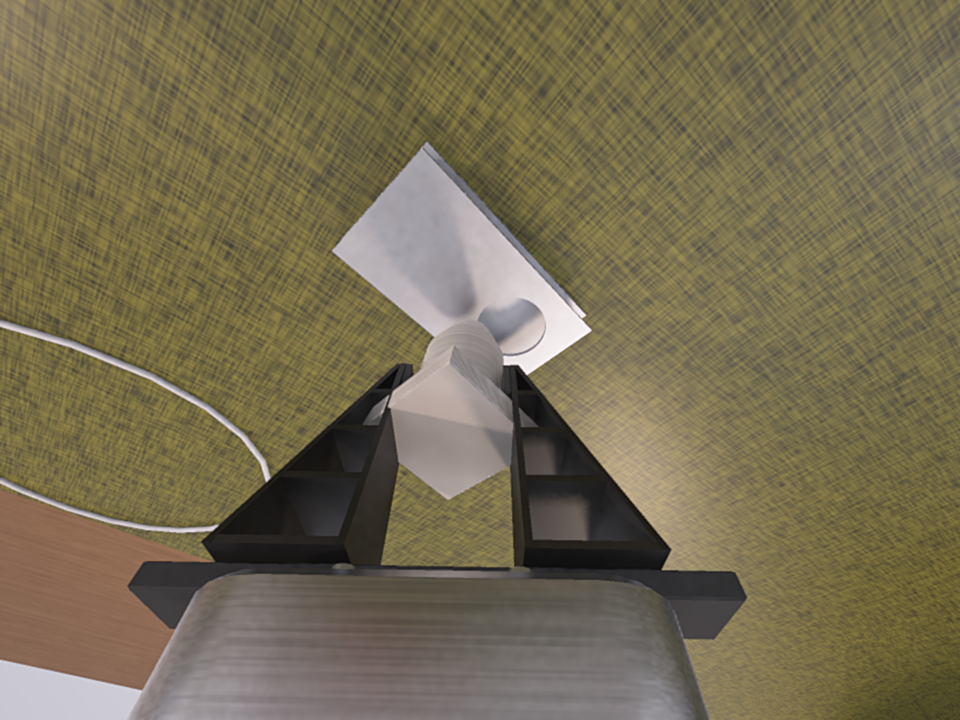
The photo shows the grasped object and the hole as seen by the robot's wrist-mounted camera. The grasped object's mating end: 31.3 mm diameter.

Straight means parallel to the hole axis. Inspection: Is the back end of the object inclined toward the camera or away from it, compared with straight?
The back end is inclined 3° toward the camera.
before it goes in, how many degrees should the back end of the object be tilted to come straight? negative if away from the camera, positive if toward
-3°
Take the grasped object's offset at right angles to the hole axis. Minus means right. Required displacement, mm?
-18.4 mm
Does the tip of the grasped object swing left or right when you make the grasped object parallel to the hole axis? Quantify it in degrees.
4 deg left
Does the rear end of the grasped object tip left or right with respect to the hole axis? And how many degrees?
4 deg left
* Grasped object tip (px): [469, 338]
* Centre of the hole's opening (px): [511, 328]
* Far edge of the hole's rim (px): [510, 356]
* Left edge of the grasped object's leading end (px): [448, 337]
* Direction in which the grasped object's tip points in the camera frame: [0.08, -0.54, 0.84]
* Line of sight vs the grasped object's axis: 31 deg
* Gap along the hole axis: 9.6 mm
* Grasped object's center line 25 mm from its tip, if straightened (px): [467, 373]
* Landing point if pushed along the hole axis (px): [470, 326]
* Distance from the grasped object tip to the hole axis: 18.4 mm
